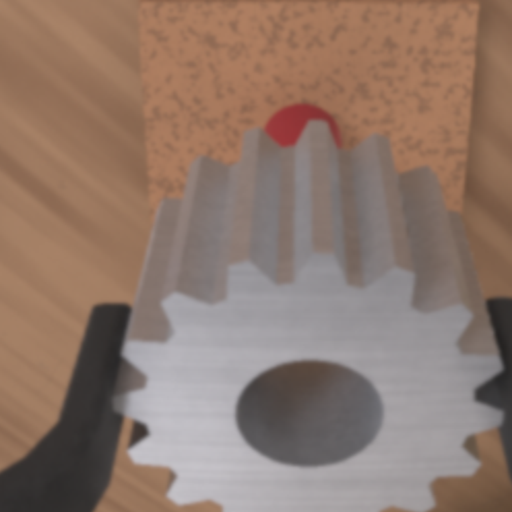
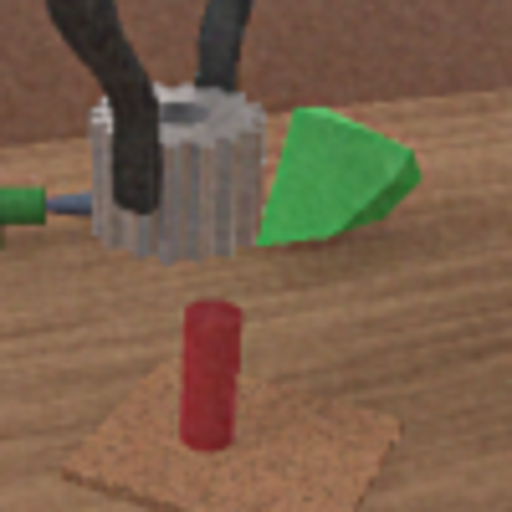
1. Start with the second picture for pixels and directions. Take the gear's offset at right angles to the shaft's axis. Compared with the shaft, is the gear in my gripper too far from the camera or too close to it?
It's too far from the camera.
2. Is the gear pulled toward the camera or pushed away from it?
pushed
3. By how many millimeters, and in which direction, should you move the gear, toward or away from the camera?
4.1 mm toward the camera
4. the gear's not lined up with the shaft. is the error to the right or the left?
to the left
